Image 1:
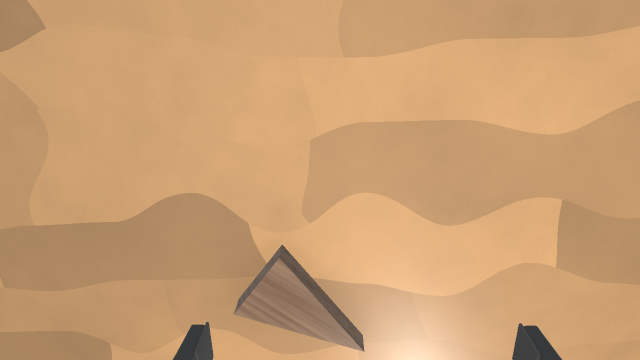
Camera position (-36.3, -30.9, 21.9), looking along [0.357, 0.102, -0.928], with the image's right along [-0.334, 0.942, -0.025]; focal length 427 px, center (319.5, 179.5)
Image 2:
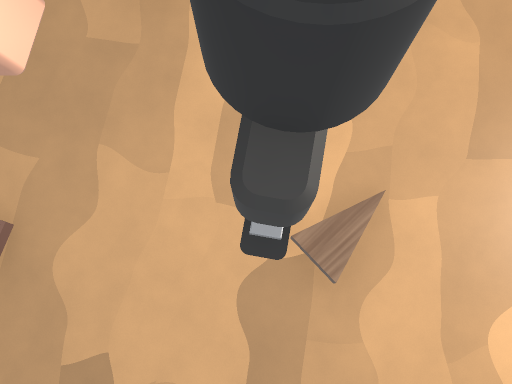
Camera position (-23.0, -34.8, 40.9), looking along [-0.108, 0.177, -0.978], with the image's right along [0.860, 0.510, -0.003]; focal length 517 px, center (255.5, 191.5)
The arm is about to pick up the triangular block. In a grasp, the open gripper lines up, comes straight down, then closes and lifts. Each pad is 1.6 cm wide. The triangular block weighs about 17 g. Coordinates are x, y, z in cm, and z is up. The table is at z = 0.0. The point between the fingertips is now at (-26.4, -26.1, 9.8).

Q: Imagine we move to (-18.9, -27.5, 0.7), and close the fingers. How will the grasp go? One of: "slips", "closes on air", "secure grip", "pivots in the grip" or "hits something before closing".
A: secure grip

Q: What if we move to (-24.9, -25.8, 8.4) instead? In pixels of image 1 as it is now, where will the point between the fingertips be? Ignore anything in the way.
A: (353, 344)

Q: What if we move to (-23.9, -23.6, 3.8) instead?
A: (380, 304)

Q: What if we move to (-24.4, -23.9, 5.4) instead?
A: (382, 317)

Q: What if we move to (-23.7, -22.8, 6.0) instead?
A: (399, 344)
